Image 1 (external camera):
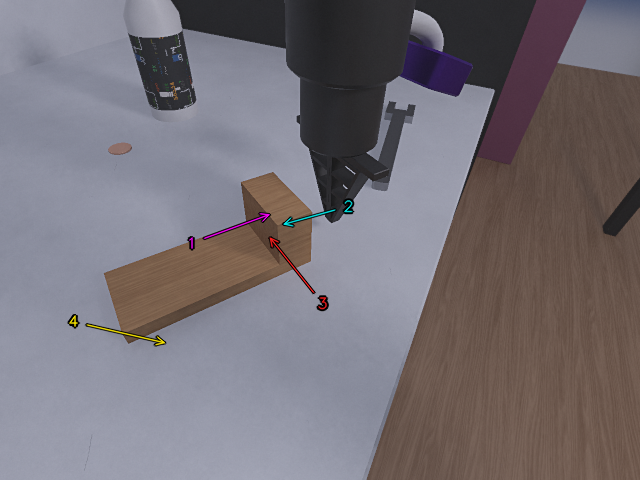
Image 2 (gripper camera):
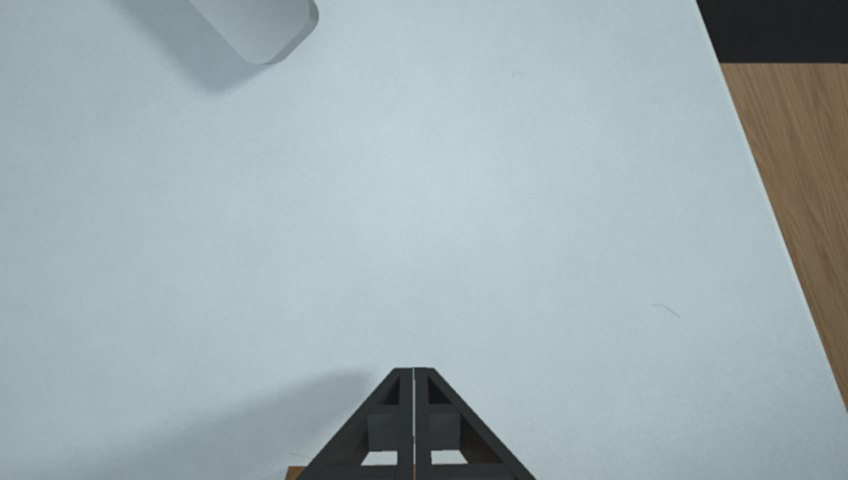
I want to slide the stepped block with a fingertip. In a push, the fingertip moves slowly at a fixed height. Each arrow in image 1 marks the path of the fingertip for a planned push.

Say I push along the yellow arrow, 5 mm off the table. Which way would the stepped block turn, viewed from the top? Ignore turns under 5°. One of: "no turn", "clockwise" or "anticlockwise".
anticlockwise
